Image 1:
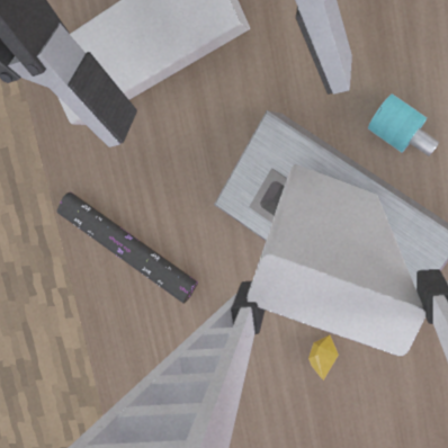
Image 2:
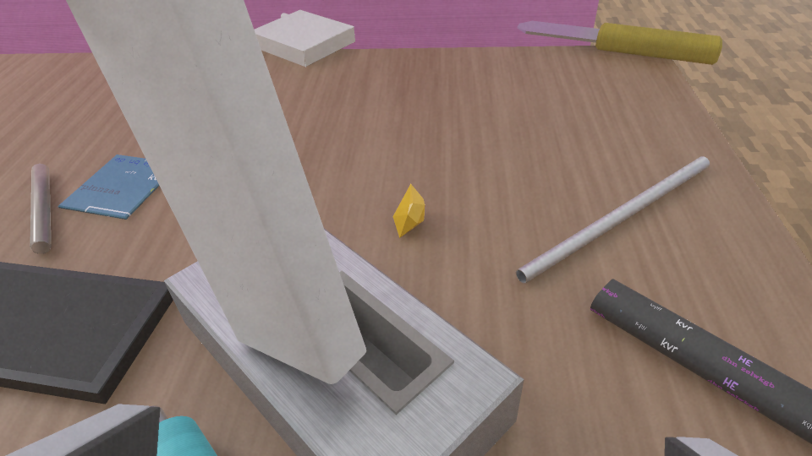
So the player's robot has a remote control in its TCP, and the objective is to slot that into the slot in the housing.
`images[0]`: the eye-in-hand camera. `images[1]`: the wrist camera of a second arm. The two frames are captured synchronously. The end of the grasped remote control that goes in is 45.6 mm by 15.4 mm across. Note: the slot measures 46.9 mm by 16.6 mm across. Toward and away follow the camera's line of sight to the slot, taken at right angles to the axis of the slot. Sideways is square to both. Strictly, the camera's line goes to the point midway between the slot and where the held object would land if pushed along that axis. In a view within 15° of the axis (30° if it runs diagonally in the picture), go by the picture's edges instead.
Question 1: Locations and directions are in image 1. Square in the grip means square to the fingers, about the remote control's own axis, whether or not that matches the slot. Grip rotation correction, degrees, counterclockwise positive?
+25.2°
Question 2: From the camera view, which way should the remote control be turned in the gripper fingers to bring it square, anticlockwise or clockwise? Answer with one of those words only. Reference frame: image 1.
anticlockwise
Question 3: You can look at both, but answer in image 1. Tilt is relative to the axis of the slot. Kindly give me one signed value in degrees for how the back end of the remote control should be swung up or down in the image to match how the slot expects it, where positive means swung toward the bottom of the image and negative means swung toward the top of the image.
-13.4°
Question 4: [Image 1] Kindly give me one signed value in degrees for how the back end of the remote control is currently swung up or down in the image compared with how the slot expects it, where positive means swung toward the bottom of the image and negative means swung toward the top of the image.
+13.4°
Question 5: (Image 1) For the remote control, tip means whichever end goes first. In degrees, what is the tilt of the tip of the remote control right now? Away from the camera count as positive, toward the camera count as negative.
+7.8°
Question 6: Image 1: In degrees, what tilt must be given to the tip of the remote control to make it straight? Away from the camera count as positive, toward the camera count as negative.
-7.8°
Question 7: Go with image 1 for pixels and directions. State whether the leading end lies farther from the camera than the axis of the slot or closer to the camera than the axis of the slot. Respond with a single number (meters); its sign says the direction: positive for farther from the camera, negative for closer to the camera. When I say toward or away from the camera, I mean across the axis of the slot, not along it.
-0.021
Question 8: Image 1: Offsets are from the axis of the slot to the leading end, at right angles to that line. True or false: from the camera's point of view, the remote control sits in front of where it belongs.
True
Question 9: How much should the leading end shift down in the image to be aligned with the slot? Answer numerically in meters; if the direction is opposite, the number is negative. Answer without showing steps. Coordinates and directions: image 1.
0.004
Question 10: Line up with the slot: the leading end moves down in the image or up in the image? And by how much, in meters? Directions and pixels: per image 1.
0.004 m down
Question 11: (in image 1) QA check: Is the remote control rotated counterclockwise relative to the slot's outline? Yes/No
Yes
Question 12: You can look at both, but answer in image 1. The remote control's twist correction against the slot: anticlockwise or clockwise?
The twist correction is clockwise.
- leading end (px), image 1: (331, 193)
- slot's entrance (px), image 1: (302, 216)
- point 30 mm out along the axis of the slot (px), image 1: (284, 225)
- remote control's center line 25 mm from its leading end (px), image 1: (331, 207)
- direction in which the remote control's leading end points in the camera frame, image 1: [0.03, -0.31, 0.95]
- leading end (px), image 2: (298, 344)
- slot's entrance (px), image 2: (365, 332)
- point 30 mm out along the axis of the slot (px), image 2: (356, 269)
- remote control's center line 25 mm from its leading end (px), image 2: (270, 279)
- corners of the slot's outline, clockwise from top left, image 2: (302, 308), (340, 281), (435, 360), (396, 394)
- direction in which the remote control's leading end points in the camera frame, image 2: [0.22, 0.84, 0.50]
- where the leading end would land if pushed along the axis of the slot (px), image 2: (302, 357)
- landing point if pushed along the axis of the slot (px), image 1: (333, 192)
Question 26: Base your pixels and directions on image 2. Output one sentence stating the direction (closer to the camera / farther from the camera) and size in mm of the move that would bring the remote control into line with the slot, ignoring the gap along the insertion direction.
Move it 3 mm farther from the camera.
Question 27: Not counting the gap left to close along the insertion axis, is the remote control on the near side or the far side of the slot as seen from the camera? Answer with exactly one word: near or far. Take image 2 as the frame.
near
